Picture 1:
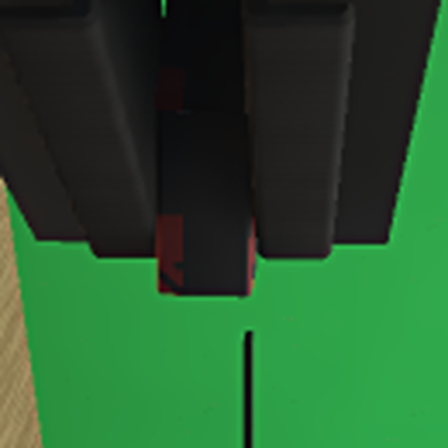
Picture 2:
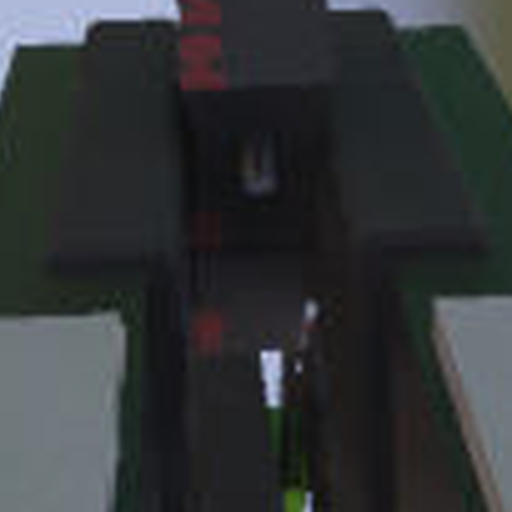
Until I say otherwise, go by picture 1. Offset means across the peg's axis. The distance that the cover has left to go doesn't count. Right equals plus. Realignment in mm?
4 mm

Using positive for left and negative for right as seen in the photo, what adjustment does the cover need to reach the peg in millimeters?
-4 mm

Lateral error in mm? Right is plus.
-4 mm
